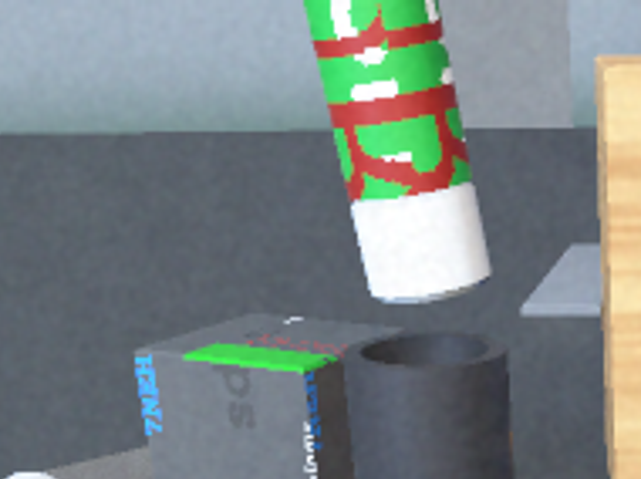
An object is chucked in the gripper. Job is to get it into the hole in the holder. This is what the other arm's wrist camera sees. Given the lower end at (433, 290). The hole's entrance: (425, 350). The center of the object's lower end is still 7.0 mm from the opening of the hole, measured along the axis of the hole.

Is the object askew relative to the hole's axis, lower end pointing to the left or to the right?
Right

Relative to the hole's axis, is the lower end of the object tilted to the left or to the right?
Right

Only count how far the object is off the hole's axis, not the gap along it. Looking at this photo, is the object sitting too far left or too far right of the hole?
It's sitting too far right.

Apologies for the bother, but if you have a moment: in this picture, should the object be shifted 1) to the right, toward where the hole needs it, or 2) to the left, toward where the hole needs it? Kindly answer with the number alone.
2

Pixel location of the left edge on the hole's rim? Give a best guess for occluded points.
(359, 352)

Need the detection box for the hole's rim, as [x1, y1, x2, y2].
[359, 335, 489, 365]

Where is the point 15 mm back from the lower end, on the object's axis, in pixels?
(405, 160)

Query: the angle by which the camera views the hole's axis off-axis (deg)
77 deg

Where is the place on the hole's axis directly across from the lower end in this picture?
(420, 291)

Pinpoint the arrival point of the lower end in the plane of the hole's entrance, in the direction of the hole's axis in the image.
(437, 348)

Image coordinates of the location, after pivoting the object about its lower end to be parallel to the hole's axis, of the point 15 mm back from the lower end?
(422, 158)
